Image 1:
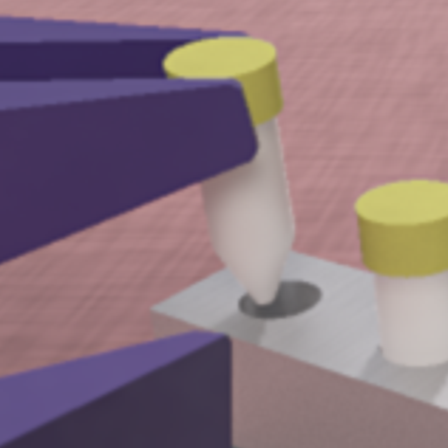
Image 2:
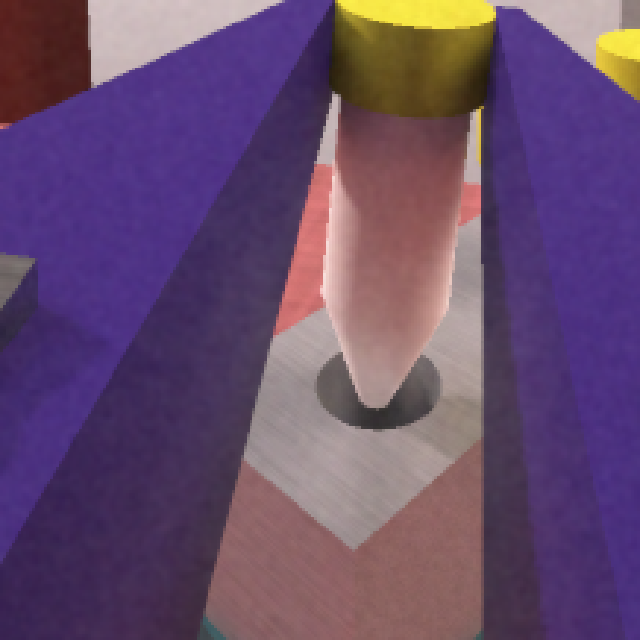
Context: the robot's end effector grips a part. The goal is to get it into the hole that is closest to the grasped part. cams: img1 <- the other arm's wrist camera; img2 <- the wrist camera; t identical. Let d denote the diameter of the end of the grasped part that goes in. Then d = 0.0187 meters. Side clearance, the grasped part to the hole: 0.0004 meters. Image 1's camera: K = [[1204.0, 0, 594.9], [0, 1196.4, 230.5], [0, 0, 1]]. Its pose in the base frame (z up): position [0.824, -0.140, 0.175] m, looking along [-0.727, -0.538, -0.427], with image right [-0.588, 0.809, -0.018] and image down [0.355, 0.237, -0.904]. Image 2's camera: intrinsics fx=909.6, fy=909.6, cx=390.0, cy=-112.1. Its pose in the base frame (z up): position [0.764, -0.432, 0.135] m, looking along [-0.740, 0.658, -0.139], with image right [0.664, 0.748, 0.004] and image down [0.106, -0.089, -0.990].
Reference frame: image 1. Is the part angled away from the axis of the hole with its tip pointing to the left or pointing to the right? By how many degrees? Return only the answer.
Right, 1 degree

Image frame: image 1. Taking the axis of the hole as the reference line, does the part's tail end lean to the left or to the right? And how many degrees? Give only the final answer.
Left, 1 degree

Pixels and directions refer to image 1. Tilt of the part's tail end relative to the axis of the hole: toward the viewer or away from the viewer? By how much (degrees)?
Toward, 5 degrees

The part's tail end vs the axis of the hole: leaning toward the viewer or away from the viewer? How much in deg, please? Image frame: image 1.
Toward, 5 degrees

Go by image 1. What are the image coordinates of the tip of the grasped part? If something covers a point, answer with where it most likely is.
[264, 298]

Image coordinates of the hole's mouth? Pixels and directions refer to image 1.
[280, 299]

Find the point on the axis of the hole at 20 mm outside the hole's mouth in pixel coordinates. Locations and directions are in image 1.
[269, 222]

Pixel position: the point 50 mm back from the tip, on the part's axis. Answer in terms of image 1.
[229, 105]

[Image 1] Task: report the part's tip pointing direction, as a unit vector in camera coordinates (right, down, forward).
[0.01, 0.86, 0.51]

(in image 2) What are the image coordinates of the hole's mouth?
[378, 383]

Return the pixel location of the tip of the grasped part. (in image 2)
[374, 397]

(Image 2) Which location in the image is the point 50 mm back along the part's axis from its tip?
[408, 79]

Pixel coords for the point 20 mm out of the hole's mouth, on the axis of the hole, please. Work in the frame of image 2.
[379, 261]

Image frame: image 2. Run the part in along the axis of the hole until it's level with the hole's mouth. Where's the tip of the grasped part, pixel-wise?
[374, 399]

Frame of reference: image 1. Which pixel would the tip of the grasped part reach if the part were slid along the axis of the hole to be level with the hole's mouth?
[264, 299]

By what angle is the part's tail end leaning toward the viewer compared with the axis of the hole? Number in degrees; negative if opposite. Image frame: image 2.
1
